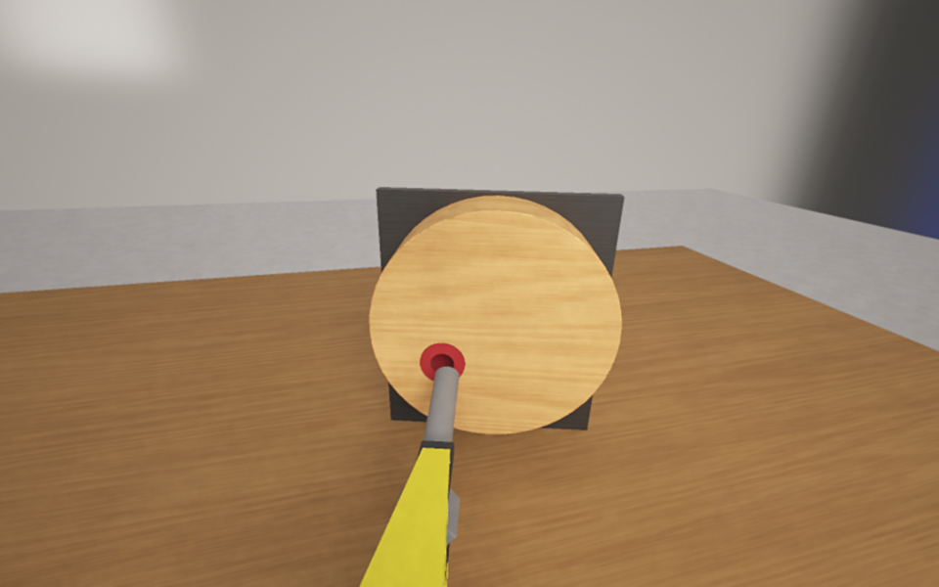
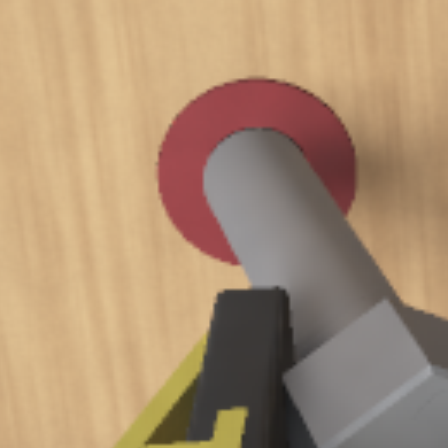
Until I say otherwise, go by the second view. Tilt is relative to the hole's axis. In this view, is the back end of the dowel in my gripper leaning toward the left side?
No

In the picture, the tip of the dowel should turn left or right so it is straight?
right

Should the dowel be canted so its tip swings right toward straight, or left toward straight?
Right

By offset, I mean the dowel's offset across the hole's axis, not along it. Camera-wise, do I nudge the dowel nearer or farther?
farther

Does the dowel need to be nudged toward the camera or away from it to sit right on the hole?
Away from it
